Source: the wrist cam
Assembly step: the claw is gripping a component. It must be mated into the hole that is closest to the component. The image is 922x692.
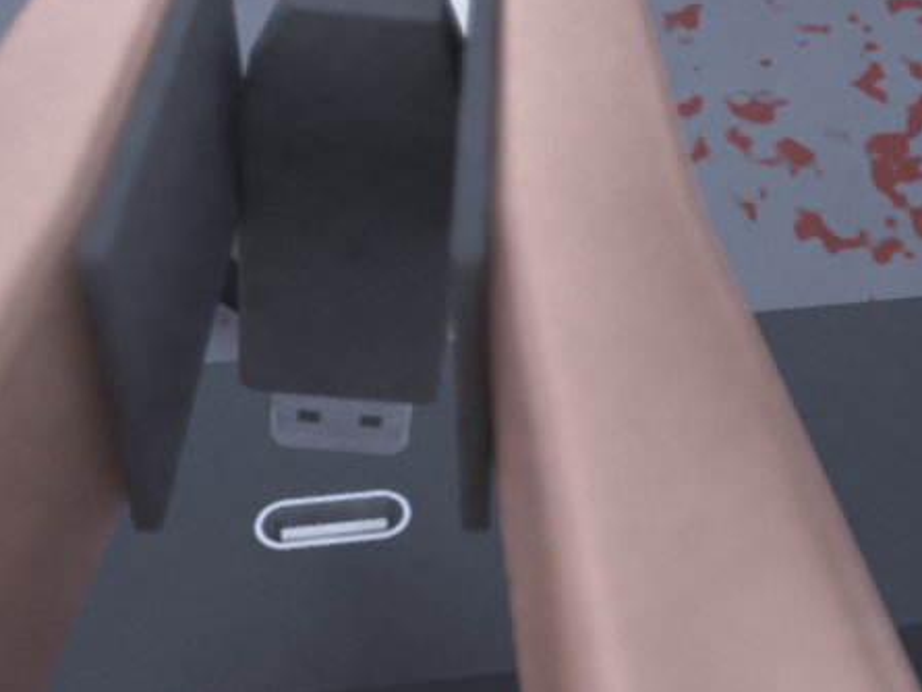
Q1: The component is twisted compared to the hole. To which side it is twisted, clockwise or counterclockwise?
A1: Clockwise

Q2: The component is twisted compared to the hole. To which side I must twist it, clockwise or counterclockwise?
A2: Counterclockwise

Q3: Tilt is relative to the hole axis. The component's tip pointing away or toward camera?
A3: away

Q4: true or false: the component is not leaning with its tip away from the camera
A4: false

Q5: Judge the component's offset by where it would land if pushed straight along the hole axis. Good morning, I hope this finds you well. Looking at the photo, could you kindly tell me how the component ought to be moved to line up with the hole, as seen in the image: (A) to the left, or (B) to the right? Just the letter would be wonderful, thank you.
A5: A

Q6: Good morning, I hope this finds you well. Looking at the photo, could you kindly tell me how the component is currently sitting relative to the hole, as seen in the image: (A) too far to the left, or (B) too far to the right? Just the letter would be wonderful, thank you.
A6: B

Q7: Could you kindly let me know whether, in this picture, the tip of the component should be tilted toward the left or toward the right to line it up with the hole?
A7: The tip should be tilted toward the right.

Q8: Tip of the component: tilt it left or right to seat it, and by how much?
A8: Right by 6°
